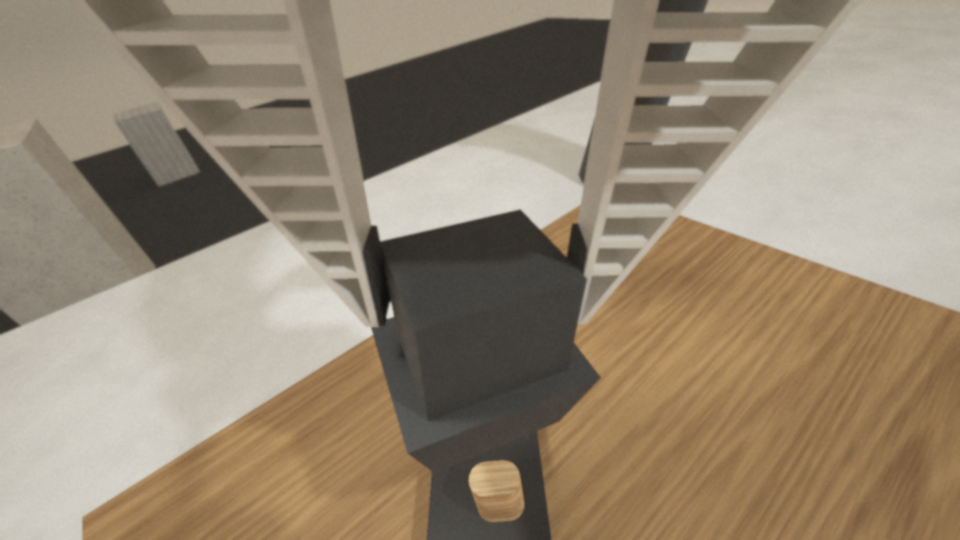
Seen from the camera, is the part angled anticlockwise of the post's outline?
Yes

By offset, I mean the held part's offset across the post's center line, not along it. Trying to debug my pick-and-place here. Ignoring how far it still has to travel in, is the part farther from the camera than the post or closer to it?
Closer

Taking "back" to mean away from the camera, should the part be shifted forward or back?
back

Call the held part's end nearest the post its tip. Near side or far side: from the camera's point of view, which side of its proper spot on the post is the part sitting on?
Near side

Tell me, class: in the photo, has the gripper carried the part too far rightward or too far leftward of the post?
It has carried it too far leftward.

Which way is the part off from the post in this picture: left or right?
left

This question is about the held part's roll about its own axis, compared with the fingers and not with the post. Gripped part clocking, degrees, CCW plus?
+22°

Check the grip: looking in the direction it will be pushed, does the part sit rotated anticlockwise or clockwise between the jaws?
It sits rotated anticlockwise between the jaws.

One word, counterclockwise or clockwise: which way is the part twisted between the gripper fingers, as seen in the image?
counterclockwise

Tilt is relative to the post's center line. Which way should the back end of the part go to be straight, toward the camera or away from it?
Away from the camera, by 2°.

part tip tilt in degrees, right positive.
-7

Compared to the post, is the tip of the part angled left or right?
Left.

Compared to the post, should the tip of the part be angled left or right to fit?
Right.
